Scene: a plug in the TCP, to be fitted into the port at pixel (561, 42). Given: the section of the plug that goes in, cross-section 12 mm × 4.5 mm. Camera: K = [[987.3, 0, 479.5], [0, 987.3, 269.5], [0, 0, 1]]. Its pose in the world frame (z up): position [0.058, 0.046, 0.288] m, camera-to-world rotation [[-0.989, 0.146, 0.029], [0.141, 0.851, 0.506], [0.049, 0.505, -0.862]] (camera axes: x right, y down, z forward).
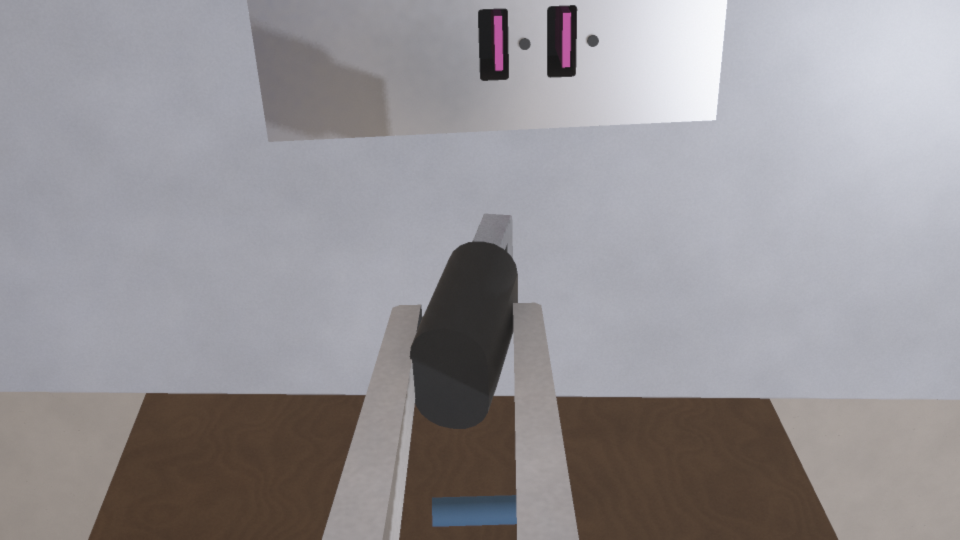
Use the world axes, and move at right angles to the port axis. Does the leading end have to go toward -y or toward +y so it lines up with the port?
-y
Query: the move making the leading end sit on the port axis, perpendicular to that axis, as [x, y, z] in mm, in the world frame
[-15.8, -21.1, 0.0]
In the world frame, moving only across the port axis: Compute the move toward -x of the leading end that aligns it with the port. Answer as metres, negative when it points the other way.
+0.0158
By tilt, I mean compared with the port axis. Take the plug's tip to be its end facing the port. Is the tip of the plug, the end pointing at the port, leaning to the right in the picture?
Yes
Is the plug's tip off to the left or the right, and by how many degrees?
The right, 14°
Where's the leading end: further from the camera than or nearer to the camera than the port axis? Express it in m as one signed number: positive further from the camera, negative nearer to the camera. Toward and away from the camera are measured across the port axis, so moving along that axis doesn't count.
+0.0194
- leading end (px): x=498, y=247
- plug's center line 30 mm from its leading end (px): x=457, y=360
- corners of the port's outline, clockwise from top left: x=547, y=6, x=577, y=4, x=576, y=76, x=547, y=77
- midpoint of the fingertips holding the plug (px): x=467, y=315
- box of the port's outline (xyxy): [547, 4, 577, 77]
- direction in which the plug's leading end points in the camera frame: [0.20, -0.52, 0.83]
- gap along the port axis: 0.0307 m
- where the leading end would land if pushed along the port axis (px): x=488, y=166
